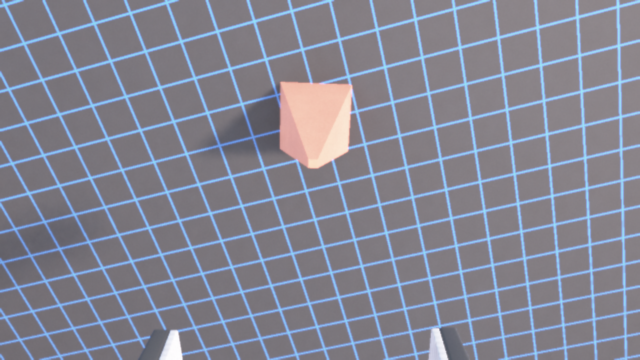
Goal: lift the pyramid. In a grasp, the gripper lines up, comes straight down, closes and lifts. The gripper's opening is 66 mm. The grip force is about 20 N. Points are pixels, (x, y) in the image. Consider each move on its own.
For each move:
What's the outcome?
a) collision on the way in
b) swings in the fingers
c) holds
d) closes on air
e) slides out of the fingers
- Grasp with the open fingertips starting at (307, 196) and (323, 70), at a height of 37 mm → c
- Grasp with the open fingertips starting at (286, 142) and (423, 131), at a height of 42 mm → c
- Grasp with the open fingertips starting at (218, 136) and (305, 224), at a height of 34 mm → d
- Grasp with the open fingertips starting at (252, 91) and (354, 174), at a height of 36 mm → c
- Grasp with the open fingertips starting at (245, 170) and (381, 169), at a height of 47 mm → c
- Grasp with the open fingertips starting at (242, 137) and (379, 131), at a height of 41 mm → c
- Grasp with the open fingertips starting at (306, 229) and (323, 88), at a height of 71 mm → d
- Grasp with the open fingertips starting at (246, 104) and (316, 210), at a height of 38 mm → e
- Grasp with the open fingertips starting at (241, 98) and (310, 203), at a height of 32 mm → e
